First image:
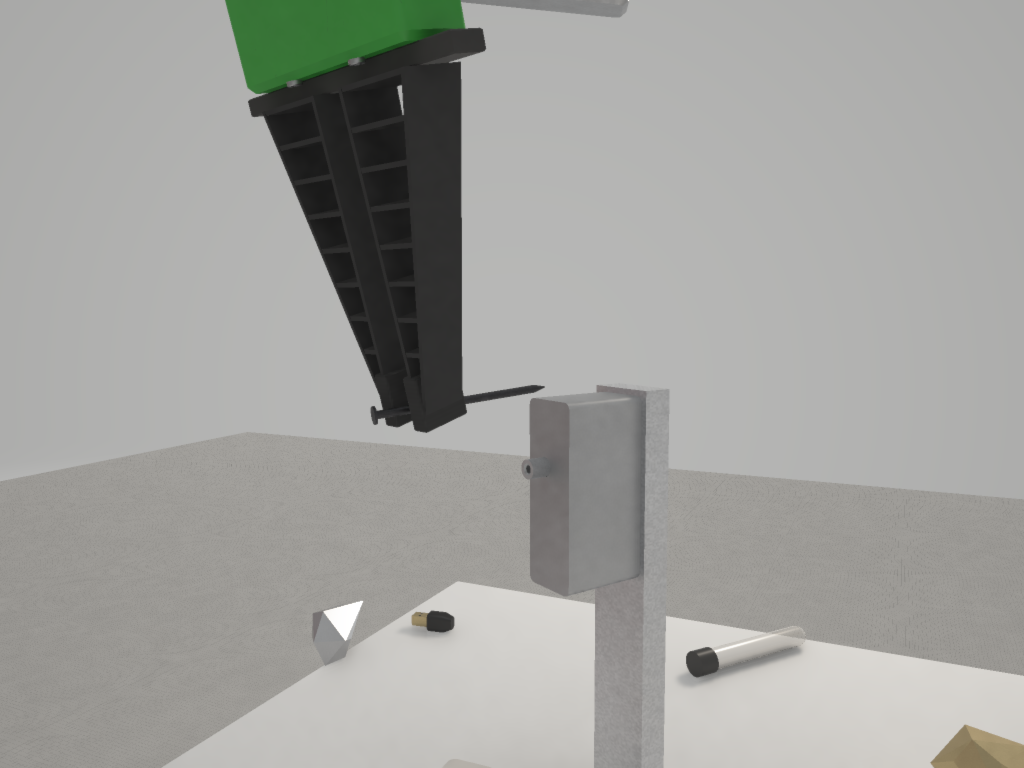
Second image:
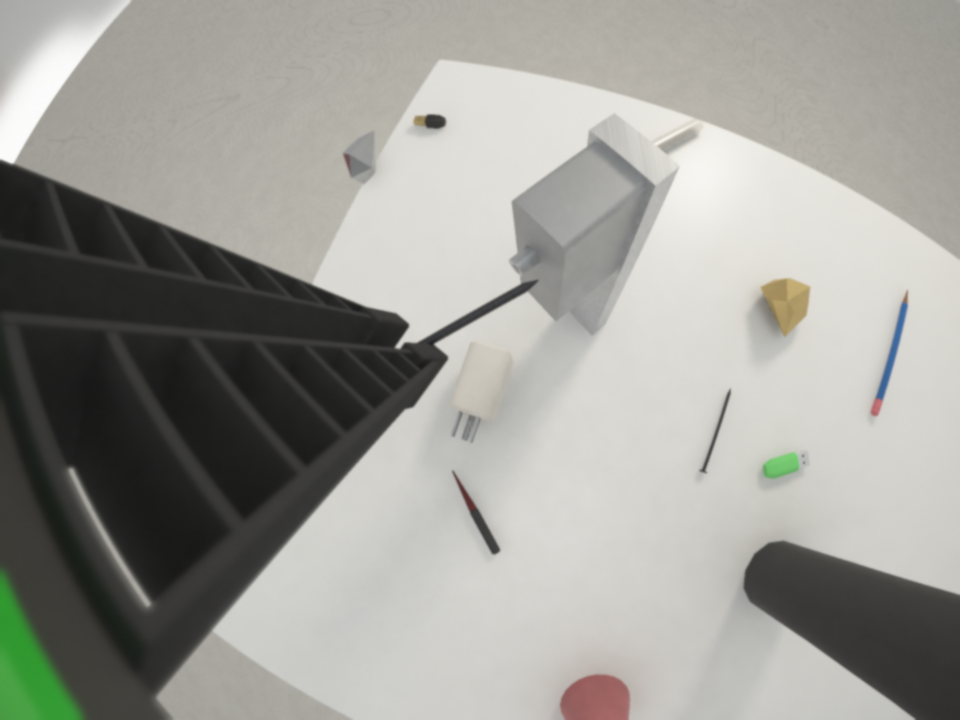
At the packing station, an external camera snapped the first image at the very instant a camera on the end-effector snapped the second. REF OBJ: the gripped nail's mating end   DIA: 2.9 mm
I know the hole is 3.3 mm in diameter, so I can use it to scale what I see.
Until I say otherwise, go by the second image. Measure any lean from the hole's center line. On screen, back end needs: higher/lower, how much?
Lower, 10.1°
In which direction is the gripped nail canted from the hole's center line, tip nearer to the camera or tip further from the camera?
nearer
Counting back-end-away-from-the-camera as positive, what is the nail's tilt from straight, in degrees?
10.3 degrees
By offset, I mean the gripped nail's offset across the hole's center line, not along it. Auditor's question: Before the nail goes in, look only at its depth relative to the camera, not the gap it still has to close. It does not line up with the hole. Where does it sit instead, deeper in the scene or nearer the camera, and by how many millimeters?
Nearer the camera, 39.5 mm
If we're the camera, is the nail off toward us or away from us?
toward us
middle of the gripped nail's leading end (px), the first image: [544, 386]
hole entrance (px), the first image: [527, 469]
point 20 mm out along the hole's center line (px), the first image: [485, 475]
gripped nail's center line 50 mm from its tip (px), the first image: [414, 408]
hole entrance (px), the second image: [515, 268]
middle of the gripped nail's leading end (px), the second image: [538, 279]
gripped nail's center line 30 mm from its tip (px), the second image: [445, 332]
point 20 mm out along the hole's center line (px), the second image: [473, 302]
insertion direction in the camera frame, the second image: [0.77, -0.64, 0.04]
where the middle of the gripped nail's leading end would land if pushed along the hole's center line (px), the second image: [555, 266]
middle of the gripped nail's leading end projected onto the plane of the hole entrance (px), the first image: [558, 385]
